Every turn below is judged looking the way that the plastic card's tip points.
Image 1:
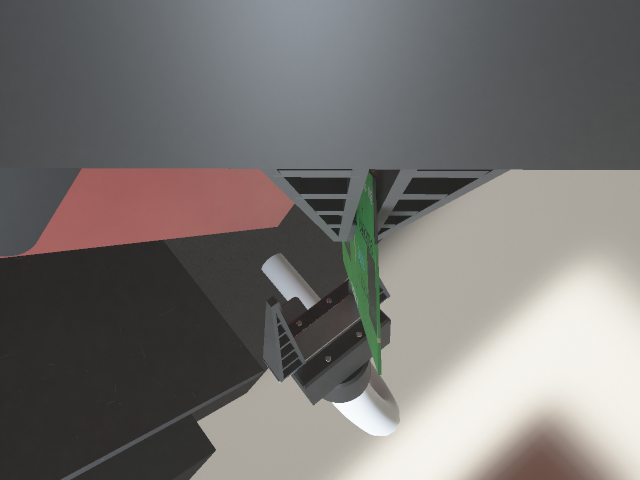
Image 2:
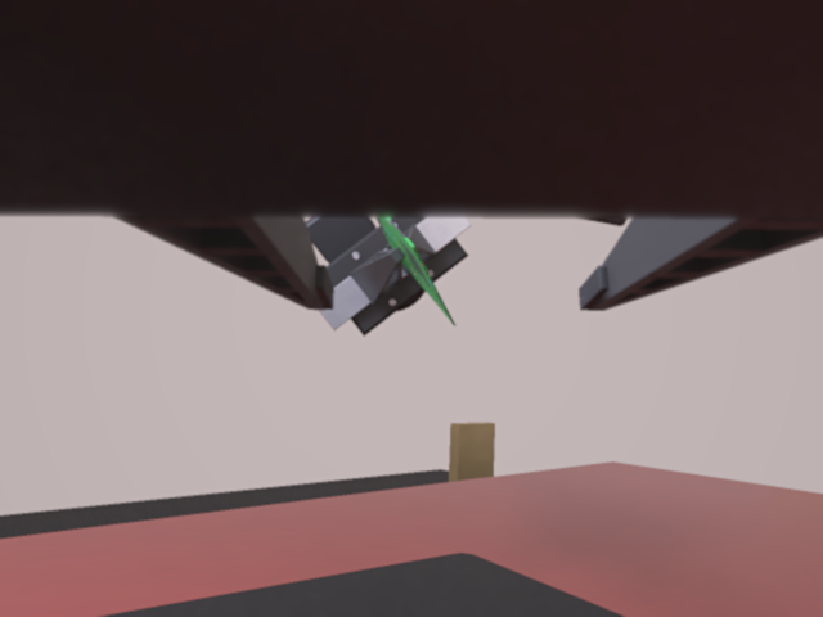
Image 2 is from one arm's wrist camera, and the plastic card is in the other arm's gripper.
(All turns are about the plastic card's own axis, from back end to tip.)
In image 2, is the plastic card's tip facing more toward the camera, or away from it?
Toward
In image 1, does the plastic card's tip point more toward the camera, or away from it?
Away
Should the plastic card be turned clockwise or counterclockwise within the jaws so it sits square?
Clockwise
